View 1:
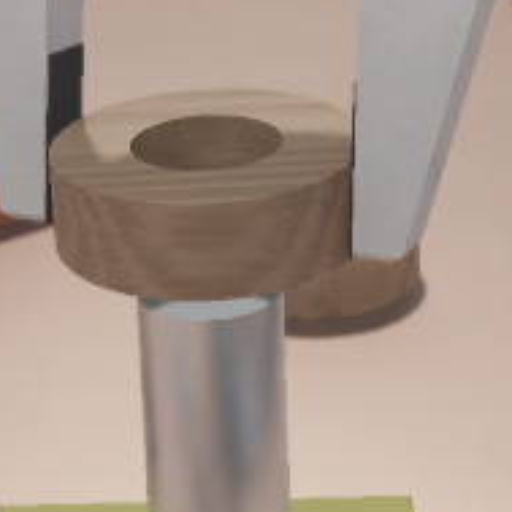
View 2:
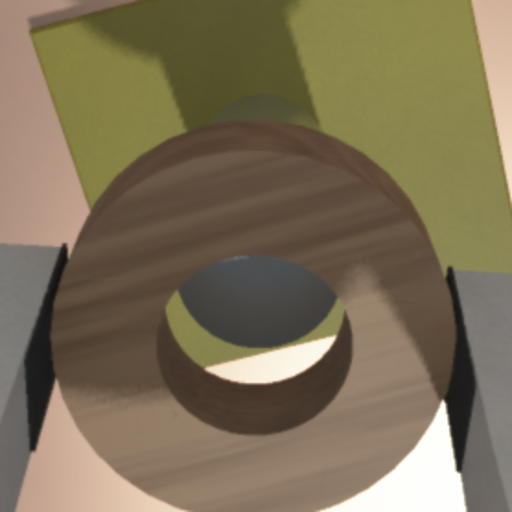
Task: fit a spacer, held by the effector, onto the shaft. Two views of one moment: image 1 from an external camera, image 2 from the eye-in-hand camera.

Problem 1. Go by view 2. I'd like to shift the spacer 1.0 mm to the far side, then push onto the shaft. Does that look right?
No. That move goes the wrong way. Move the spacer 1.0 mm to the near side. Then guide it straight on.
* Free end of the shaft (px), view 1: (209, 287)
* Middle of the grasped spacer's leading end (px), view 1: (211, 233)
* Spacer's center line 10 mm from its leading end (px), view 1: (208, 170)
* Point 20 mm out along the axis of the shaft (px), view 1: (204, 162)
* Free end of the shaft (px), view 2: (259, 271)
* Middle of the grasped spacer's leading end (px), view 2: (255, 301)
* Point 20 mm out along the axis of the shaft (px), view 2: (257, 330)
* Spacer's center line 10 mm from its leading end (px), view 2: (255, 332)
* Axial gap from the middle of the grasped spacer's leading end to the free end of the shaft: 8.2 mm
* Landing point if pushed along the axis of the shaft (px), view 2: (256, 278)
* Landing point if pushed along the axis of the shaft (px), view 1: (213, 284)
